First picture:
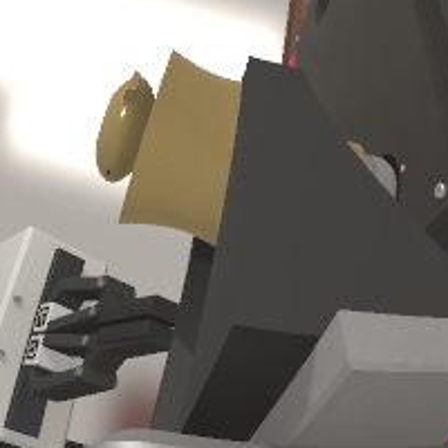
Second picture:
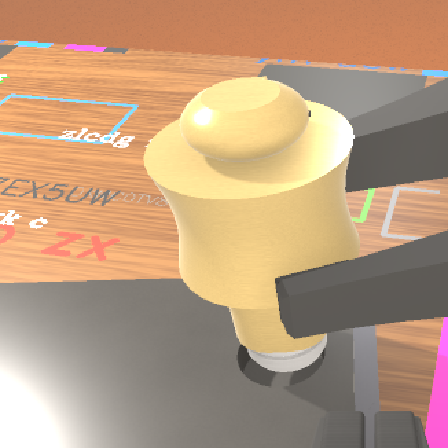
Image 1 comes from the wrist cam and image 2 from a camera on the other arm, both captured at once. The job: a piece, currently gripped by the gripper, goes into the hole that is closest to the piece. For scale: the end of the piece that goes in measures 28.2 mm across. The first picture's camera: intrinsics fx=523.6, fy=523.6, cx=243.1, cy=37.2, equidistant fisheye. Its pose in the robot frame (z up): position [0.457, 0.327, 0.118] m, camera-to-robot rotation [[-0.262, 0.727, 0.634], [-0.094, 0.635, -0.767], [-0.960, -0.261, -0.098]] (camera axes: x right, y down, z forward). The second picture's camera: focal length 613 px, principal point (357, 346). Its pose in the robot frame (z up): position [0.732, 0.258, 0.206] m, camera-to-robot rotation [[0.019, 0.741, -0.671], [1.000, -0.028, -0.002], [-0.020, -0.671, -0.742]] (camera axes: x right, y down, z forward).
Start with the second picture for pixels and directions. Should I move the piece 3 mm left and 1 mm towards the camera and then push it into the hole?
No. Tilt the piece's back end 3° towards the camera, pivoting on its tip. Then make that move, and guide it straight in.
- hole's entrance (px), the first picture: (377, 199)
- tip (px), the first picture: (376, 201)
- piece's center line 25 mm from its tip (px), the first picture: (306, 183)
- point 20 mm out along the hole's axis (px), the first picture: (321, 187)
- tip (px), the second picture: (288, 345)
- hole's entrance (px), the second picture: (281, 352)
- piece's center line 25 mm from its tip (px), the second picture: (277, 291)
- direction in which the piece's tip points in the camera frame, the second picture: [0.05, 0.70, 0.71]
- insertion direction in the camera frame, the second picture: [0.02, 0.67, 0.74]
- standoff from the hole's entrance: 1 mm
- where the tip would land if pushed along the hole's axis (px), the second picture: (288, 348)
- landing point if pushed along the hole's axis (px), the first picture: (380, 202)
